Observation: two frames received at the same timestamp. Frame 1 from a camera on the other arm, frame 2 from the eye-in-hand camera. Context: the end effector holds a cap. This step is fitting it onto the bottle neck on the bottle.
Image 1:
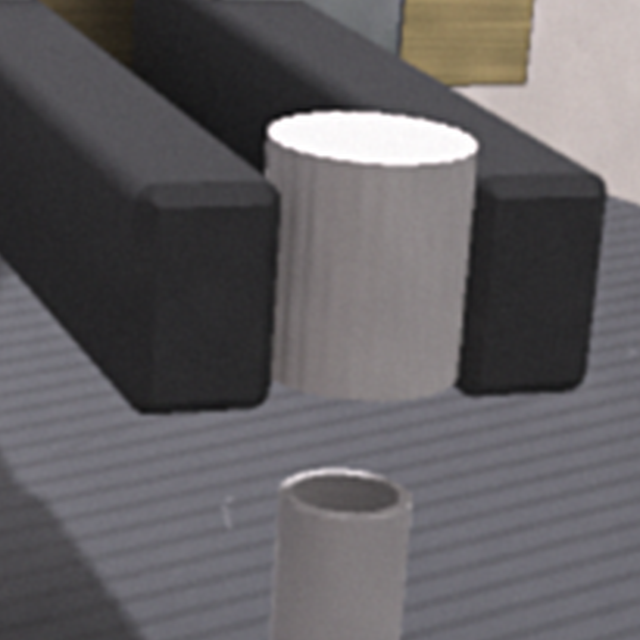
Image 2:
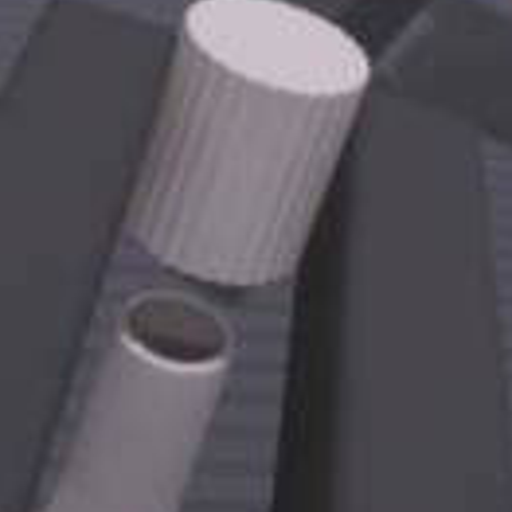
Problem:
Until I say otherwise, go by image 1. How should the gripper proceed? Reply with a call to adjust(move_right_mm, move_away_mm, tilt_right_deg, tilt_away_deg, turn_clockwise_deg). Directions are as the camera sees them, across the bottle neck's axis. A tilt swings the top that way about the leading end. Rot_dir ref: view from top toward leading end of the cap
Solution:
adjust(-0.1, 0.4, 0, 0, 0)
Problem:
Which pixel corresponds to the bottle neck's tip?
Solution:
(345, 492)
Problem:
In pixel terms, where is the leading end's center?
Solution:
(356, 368)
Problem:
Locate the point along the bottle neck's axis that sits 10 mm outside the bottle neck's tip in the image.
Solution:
(353, 384)
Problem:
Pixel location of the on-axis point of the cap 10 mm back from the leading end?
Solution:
(364, 255)
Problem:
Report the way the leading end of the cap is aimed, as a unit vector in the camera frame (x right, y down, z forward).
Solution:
[-0.07, 0.89, 0.45]
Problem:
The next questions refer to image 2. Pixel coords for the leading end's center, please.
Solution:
(213, 225)
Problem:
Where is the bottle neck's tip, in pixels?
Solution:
(177, 329)
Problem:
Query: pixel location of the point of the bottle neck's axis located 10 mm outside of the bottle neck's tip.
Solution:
(207, 242)
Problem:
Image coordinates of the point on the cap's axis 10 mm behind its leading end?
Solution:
(245, 135)
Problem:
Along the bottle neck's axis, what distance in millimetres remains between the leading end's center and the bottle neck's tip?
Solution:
12 mm
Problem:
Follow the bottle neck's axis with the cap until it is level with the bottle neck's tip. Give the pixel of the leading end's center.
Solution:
(178, 326)
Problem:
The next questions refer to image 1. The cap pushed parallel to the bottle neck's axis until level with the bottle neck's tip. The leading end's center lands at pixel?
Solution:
(346, 494)
